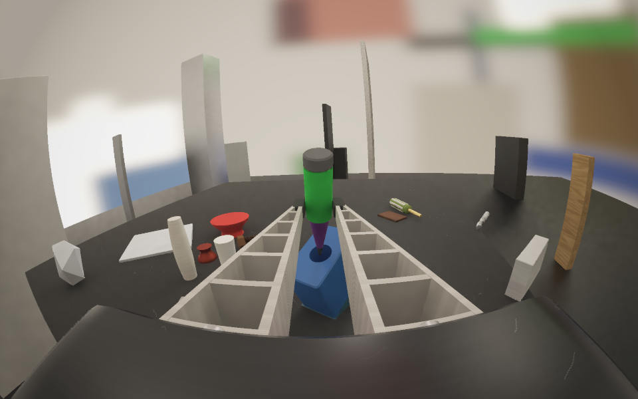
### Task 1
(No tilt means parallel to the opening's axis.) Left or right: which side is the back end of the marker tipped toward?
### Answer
Right
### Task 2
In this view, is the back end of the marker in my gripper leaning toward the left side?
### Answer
No
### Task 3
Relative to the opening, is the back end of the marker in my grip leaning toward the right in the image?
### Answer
Yes
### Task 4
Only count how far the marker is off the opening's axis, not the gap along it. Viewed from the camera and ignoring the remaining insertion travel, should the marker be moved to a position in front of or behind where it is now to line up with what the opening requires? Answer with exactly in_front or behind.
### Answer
behind
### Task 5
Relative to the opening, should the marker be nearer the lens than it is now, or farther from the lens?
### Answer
Farther
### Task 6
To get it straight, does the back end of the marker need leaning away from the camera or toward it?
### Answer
Away from the camera
